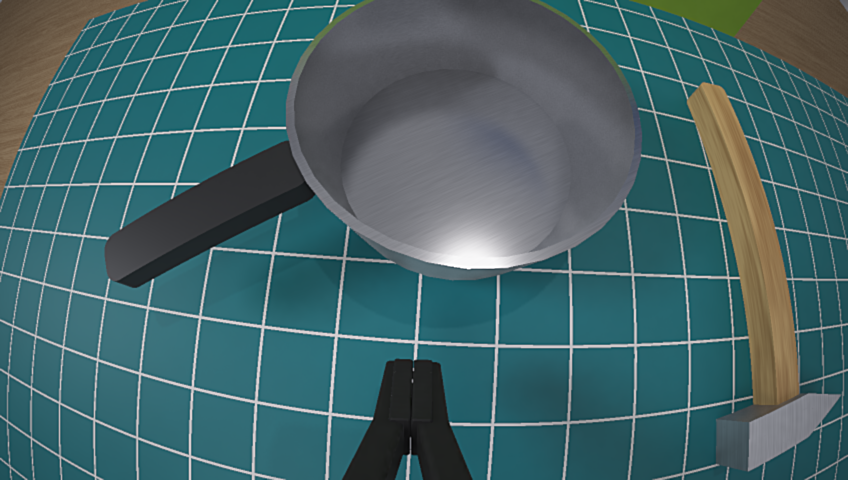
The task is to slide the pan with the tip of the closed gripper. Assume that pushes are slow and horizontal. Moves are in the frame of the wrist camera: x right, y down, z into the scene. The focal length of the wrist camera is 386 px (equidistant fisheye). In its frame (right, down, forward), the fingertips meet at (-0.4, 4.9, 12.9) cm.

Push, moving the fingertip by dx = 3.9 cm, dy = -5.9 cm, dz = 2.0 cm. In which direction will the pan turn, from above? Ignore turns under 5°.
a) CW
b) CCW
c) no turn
b

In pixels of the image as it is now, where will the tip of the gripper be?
(512, 213)

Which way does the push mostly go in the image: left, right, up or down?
up

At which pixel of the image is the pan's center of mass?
(452, 140)

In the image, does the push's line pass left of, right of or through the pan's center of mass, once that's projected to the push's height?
Right of it

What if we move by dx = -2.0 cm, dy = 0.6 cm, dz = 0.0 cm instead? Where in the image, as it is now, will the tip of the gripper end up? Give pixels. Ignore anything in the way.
(357, 394)

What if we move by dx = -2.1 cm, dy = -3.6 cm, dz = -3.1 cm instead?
(327, 289)

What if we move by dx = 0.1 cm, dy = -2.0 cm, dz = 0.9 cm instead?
(416, 319)
